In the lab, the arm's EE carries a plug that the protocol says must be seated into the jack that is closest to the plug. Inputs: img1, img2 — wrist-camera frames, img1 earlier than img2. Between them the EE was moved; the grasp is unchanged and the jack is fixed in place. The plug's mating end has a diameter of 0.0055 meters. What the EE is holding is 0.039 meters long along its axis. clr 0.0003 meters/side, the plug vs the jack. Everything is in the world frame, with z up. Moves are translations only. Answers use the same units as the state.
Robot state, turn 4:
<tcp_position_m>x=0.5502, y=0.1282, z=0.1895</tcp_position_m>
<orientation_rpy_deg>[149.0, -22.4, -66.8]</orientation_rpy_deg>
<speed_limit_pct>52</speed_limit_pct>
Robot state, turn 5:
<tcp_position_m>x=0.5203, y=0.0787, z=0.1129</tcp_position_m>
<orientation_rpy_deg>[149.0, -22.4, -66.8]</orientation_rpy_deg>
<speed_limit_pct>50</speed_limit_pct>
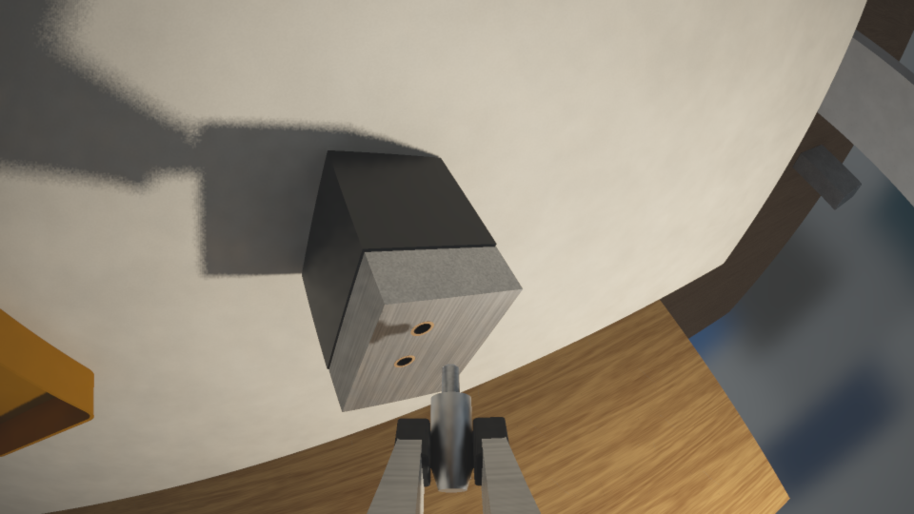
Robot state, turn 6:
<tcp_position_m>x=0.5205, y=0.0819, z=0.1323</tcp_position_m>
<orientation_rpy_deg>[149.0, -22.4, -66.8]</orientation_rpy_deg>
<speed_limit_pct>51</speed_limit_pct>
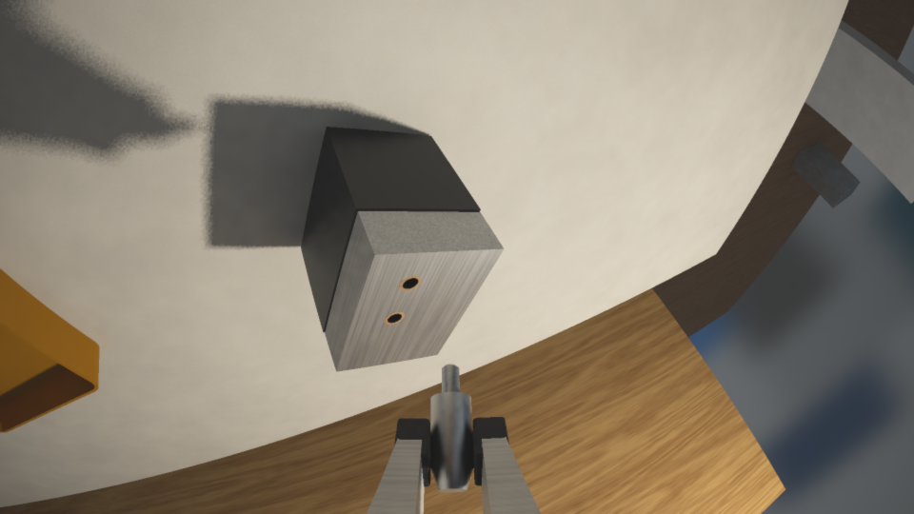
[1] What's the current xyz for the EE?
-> x=0.5205, y=0.0819, z=0.1323
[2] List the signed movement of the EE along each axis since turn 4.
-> x=-0.0297, y=-0.0463, z=-0.0572
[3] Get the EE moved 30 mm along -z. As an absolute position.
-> x=0.5205, y=0.0819, z=0.1023
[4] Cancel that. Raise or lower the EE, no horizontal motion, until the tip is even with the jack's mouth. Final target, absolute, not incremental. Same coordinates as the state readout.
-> x=0.5205, y=0.0819, z=0.0977
